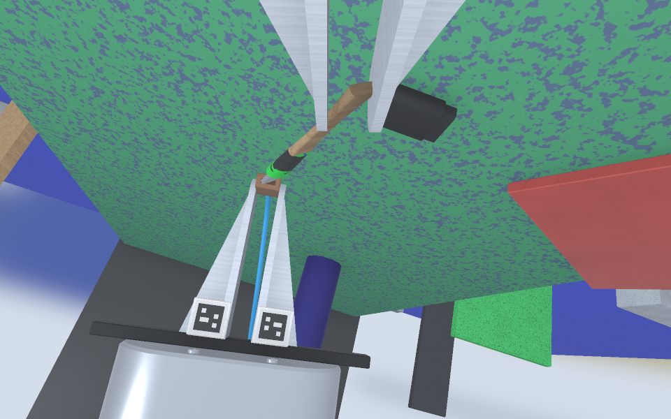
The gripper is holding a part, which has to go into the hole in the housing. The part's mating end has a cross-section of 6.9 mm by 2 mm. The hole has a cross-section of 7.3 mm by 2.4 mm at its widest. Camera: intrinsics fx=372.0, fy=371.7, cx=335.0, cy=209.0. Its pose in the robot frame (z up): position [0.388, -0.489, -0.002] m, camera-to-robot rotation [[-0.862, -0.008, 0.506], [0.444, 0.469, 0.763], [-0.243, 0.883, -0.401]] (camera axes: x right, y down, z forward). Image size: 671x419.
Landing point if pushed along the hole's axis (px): (267, 184)
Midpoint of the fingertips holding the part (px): (347, 113)

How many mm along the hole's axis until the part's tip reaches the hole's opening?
Hard to tell when looking along the axis: about 0 to 16 mm. A look from the side would settle it.
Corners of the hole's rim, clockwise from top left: (261, 177), (276, 180), (275, 185), (260, 182)

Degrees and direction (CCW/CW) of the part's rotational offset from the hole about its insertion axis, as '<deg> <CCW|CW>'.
32.8 CCW

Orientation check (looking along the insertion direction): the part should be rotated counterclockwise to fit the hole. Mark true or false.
False
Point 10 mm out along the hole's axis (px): (268, 177)

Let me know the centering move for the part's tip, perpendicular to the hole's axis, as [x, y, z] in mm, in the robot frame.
[-0.1, -0.3, -1.2]
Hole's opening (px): (268, 181)
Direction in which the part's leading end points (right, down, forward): [-0.49, 0.25, 0.84]

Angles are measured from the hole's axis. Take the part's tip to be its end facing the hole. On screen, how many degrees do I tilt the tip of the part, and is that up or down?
8.1°, up

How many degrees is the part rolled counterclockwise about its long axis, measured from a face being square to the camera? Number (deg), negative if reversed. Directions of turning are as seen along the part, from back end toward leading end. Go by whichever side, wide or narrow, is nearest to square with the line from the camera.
-24.1
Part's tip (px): (267, 180)

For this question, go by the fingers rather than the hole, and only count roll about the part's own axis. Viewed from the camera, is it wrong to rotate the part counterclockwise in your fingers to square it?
Yes

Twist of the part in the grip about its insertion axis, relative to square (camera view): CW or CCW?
CCW

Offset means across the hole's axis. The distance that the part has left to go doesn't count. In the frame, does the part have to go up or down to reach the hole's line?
It has to go up in the frame.

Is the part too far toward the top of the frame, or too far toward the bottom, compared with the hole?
Too far toward the bottom

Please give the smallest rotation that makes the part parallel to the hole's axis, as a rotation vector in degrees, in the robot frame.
[-8, 12, 16]

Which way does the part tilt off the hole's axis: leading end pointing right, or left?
Left

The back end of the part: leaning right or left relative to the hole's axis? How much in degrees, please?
19.9° right
